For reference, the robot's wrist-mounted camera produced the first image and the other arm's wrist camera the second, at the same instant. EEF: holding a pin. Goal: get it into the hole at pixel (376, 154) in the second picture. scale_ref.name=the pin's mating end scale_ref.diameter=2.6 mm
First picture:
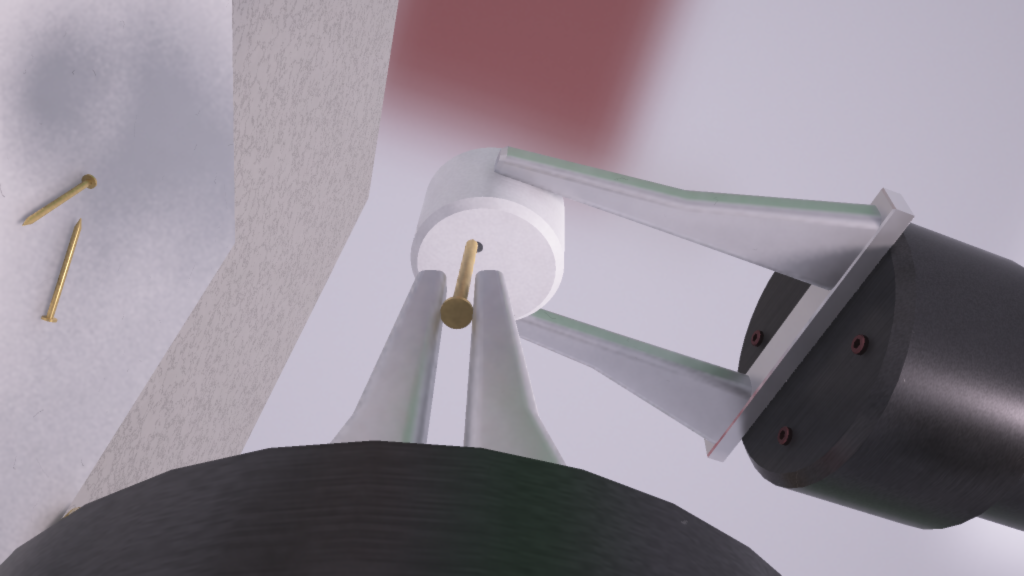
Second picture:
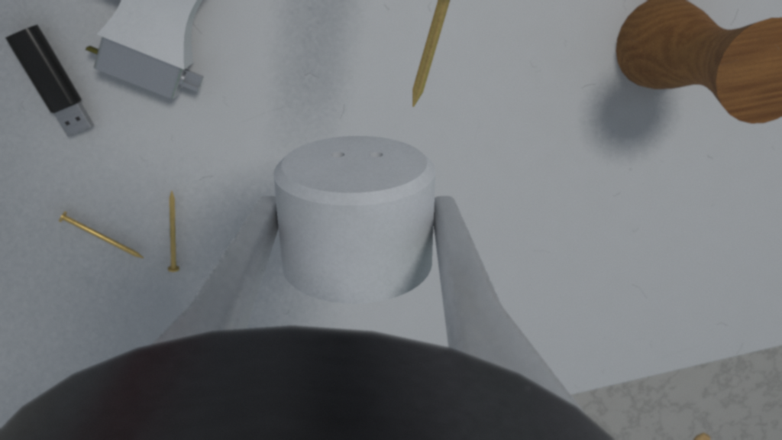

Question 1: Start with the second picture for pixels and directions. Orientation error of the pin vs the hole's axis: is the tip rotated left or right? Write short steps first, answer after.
Tip at x=413, y=106
20 mm back along its center line: x=438, y=20
If it were straight, that would be at x=414, y=17
The difference has a component of 24.0 px right
At about 4.59 px/mm, that's 24.0 / 4.59 = 5.2 mm
Its back end leans asin(5.2 / 20) = 15° that way, so its tip points left
Final answer: left
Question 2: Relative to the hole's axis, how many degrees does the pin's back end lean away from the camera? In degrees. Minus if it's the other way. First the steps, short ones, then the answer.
If it were straight, the pin would be seen about 72° from end-on
It's seen about 77° from end-on
Its back end leans 77 - 72 = 5° away from the camera, so its tip points towards the camera
Final answer: 5
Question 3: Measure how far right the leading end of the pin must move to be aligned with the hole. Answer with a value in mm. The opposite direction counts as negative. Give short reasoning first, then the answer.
Tip at x=413, y=106, hole at x=376, y=154
Gap along the axis ≈ 10.8 mm
Pushed straight in, it lands at x=412, y=150
Its miss has a component of 36.2 px right
Scale that way ≈ 4.21 px/mm
Offset = 36.2 / 4.21 = 8.6 mm
Final answer: -8.6
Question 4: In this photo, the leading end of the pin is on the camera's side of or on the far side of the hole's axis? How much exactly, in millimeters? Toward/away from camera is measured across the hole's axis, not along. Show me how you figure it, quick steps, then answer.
The second picture: tip at x=413, y=106, hole at x=376, y=154
The first picture: tip at x=472, y=239, hole at x=476, y=247
Let g be the gap along the axis, d the offset away from the second picture's camera, and s the offset to the right in the second picture
s ≈ 8.6 mm
In the second picture it looks 10.9 mm out along the axis: 0.93 g + 0.38 d - 0.01 s = 10.9
In the first picture it looks -1.0 mm across the axis (right is positive): -0.98 d + 0.2 s = -1.0
Solving: g = 10.7 mm, d = 2.8 mm
Final answer: far side, 2.8 mm
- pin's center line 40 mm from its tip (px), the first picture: x=457, y=308
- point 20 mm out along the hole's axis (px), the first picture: x=468, y=298
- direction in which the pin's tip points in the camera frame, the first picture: [0.02, -0.35, 0.93]
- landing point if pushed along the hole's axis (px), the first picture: x=477, y=214
